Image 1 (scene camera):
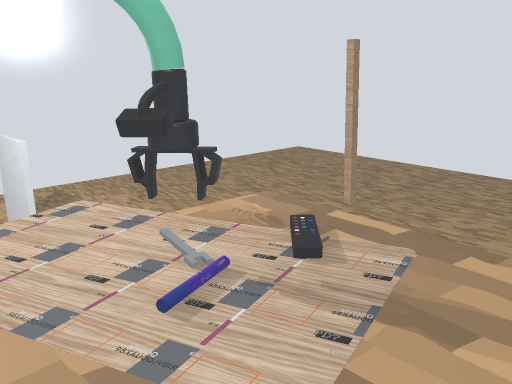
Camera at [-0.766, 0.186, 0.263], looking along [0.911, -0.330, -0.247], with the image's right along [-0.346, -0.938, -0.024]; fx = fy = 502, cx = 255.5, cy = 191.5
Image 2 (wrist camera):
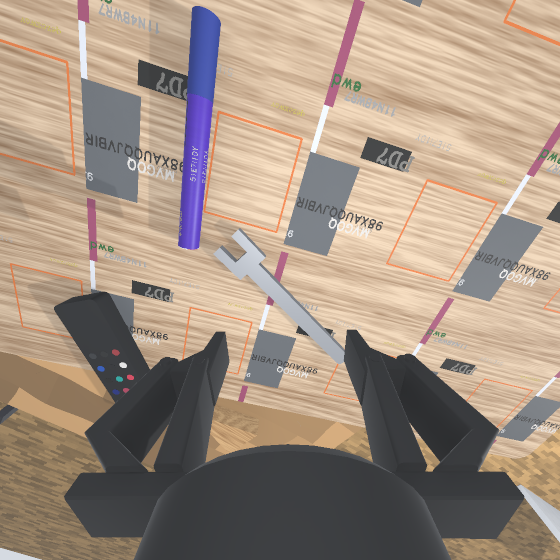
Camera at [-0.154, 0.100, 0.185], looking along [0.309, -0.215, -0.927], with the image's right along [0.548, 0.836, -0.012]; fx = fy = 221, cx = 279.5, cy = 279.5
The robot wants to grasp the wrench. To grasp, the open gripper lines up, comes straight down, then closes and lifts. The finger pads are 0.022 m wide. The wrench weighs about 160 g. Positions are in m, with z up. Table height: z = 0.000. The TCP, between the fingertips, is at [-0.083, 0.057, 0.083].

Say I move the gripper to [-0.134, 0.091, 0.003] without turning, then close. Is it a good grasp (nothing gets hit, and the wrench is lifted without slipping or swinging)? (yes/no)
no

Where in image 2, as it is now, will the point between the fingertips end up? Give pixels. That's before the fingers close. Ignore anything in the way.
[286, 218]

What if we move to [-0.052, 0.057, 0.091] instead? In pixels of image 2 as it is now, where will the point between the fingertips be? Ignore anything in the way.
[315, 392]

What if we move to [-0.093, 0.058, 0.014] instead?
[280, 284]

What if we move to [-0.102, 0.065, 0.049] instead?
[280, 288]
